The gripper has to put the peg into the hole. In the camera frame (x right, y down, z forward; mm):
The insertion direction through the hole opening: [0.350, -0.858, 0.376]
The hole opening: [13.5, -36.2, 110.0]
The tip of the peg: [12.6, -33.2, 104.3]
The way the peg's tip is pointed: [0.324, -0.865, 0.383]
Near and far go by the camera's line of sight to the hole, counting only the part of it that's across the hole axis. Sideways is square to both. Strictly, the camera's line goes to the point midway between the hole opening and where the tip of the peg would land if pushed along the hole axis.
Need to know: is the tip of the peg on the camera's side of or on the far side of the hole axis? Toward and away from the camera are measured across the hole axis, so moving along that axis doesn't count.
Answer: Camera's side

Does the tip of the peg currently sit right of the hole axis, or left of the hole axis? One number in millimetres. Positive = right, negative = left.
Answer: 0.3

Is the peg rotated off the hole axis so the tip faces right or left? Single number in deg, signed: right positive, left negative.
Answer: -1.5

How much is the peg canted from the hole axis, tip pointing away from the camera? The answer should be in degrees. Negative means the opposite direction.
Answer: 0.5
